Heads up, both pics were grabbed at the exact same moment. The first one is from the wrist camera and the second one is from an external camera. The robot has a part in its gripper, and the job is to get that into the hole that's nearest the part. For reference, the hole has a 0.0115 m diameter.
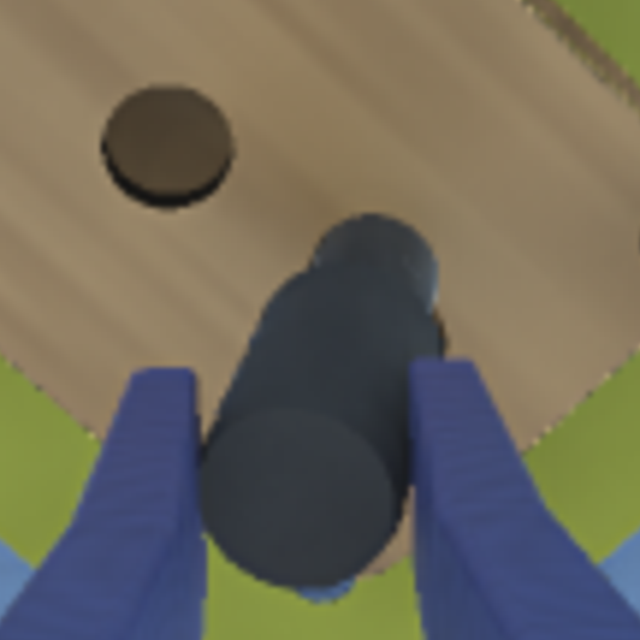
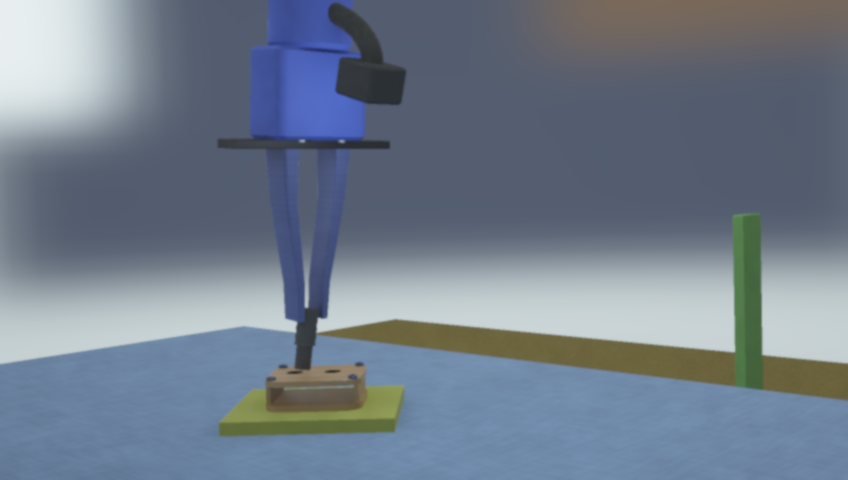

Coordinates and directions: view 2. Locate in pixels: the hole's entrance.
(294, 372)
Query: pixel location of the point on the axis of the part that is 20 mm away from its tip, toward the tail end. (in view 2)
(305, 340)
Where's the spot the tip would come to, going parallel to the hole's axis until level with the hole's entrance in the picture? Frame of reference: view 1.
(373, 259)
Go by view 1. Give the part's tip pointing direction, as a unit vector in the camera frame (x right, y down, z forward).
[0.17, -0.29, 0.94]
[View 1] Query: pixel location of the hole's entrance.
(382, 344)
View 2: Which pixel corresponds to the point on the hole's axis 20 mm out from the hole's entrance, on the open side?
(293, 343)
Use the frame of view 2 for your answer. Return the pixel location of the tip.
(302, 369)
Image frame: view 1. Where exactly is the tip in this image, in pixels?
(375, 272)
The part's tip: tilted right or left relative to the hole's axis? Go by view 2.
Left
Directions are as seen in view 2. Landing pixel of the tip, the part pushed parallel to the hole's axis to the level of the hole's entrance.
(302, 373)
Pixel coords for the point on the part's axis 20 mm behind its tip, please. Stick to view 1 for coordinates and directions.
(342, 366)
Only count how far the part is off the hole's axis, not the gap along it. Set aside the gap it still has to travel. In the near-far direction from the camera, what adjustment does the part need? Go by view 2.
Move it farther from the camera.
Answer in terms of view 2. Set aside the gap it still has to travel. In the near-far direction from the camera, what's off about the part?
It's too near the camera.
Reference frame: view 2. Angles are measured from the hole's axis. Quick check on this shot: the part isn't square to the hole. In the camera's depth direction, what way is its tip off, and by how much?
Toward the camera, 6°
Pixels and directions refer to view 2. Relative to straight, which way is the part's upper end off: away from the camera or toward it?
Its upper end is off away from the camera.
